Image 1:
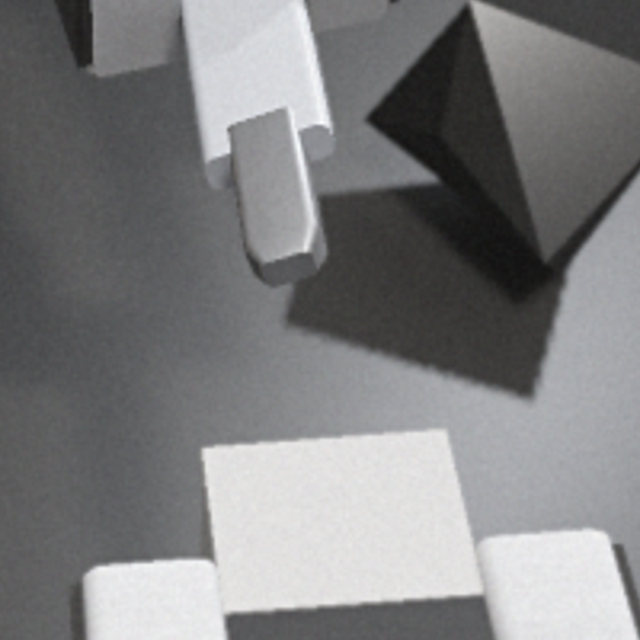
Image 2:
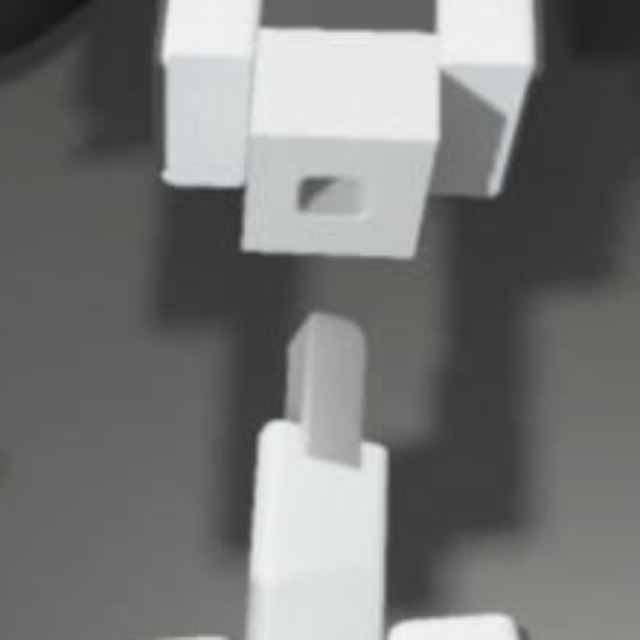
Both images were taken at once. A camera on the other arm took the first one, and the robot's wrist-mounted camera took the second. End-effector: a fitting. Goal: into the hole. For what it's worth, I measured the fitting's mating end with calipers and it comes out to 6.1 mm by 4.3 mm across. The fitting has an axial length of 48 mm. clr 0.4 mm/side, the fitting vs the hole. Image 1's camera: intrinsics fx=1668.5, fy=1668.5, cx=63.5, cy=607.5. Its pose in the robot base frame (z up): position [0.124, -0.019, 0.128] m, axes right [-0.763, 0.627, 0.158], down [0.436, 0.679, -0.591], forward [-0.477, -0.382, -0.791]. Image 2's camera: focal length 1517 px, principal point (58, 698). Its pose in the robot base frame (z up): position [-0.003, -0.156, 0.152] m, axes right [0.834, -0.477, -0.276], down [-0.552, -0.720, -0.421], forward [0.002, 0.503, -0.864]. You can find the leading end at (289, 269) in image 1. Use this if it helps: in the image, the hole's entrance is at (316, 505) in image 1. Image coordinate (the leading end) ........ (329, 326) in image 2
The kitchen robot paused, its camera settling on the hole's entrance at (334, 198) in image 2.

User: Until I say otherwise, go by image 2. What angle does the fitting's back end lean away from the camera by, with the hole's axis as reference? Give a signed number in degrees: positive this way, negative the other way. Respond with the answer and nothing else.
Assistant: 0
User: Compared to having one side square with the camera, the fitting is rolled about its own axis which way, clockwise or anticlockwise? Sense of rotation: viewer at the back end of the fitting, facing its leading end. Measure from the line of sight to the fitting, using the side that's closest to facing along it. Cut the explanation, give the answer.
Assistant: clockwise
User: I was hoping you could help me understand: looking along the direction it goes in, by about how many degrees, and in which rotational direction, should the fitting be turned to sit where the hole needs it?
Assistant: 18° counterclockwise
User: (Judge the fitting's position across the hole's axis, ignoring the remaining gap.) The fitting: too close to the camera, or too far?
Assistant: Too close
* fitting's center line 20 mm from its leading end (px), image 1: (259, 102)
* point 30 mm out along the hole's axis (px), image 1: (267, 223)
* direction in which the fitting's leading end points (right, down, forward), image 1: [0.05, 0.83, -0.56]
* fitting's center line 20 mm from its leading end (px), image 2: (320, 515)
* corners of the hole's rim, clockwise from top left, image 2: (300, 177), (374, 179), (367, 218), (296, 215)
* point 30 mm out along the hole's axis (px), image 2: (323, 450)
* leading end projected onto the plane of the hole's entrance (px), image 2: (336, 162)
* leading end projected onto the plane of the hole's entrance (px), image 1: (324, 466)
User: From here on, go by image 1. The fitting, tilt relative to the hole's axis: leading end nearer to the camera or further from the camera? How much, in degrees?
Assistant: 0°
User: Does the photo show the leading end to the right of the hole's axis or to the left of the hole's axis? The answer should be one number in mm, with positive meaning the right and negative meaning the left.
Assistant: 1.1
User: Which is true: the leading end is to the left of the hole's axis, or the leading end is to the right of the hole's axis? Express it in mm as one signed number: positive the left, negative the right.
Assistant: -1.1
